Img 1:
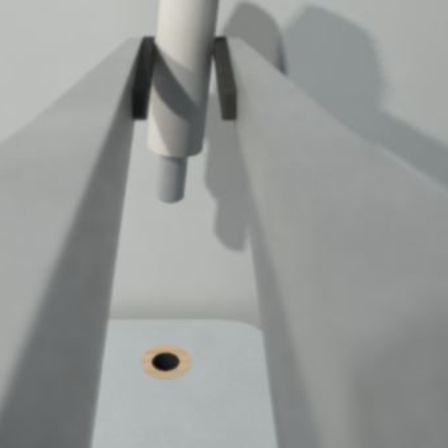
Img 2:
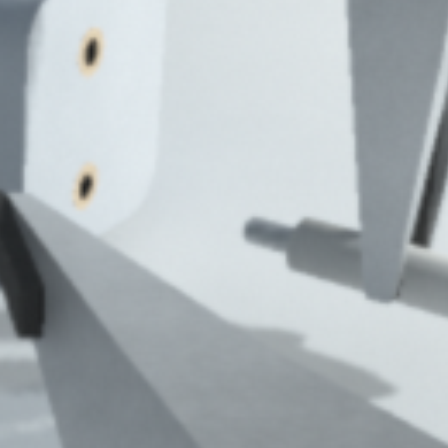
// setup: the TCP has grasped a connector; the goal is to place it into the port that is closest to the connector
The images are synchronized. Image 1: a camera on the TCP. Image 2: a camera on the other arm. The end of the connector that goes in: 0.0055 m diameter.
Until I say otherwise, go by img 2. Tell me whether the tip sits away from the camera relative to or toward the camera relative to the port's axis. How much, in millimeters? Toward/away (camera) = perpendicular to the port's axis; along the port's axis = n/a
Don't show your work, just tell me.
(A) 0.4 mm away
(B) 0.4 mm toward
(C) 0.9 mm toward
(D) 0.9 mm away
C

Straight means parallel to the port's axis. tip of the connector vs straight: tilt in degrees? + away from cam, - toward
+5°

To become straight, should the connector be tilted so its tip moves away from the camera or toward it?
It should be tilted so its tip moves toward the camera.

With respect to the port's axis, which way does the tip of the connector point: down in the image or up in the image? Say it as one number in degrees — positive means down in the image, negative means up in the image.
-2

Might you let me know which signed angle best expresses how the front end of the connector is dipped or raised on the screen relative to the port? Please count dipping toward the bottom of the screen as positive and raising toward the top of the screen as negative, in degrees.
-2°
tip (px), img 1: [169, 198]
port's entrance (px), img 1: [165, 361]
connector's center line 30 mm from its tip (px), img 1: [184, 48]
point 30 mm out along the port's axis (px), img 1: [164, 230]
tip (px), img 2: [247, 228]
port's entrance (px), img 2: [85, 186]
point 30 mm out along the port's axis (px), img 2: [217, 218]
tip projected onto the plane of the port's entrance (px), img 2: [83, 187]
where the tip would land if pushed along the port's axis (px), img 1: [170, 361]

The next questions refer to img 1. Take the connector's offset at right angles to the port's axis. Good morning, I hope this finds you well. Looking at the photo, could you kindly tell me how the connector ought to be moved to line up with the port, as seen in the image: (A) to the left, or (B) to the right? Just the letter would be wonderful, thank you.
A

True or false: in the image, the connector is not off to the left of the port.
True
